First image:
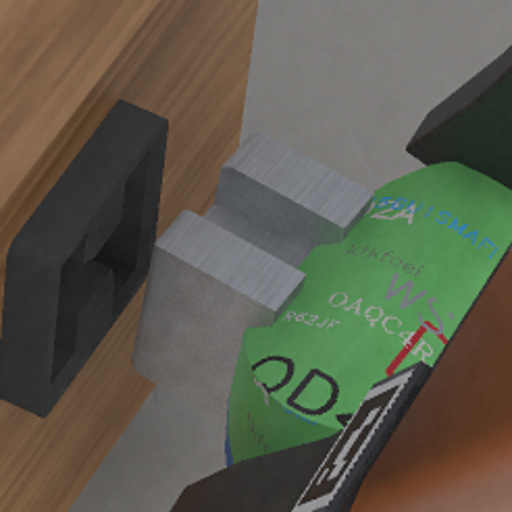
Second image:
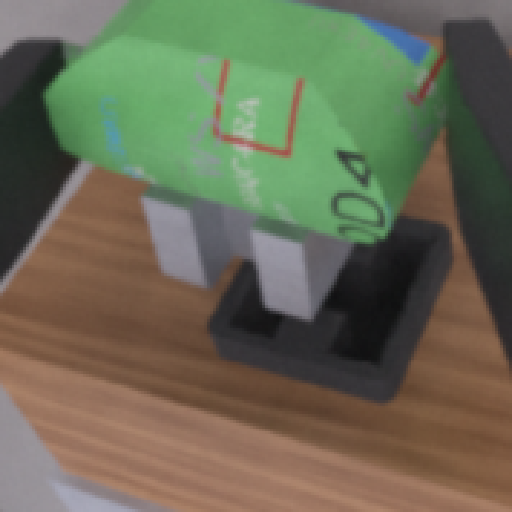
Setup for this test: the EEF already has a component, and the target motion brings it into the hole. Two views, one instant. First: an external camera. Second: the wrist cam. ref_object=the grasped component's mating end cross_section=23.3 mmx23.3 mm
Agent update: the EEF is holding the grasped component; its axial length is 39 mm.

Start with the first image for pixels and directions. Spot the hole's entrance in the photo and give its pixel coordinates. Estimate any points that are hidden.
(105, 269)
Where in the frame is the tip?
(190, 248)
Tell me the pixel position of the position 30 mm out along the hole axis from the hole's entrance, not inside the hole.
(327, 367)
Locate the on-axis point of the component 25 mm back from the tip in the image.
(367, 346)
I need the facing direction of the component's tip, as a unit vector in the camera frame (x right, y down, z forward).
[-0.83, -0.48, 0.28]
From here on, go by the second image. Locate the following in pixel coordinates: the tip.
(273, 241)
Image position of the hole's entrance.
(330, 277)
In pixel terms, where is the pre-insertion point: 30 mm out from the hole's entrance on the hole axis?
(295, 136)
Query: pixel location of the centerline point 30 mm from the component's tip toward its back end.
(247, 84)
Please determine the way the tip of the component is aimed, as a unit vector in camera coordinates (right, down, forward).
[0.06, 0.68, 0.73]
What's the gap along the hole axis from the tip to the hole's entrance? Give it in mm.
7.7 mm
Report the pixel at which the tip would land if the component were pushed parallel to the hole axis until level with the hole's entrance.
(283, 273)
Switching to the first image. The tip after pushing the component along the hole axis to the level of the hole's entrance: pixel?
(134, 223)
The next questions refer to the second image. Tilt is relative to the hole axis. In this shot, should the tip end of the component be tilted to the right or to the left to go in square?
It should be tilted to the right.
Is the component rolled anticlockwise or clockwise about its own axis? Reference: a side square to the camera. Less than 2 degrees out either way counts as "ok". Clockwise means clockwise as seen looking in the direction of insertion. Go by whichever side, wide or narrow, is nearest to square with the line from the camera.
Clockwise
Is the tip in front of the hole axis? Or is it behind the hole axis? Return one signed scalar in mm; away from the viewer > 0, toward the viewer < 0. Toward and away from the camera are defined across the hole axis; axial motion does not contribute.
+3.2
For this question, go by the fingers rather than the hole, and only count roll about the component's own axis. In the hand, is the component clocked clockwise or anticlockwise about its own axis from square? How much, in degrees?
Clockwise, 23 degrees
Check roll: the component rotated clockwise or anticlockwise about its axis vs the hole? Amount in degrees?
Clockwise, 1 degree
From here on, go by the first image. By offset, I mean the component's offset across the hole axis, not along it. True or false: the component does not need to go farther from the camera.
True
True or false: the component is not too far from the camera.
False
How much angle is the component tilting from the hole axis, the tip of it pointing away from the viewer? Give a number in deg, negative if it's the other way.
0
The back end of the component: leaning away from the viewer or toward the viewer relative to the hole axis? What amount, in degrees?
0 degrees
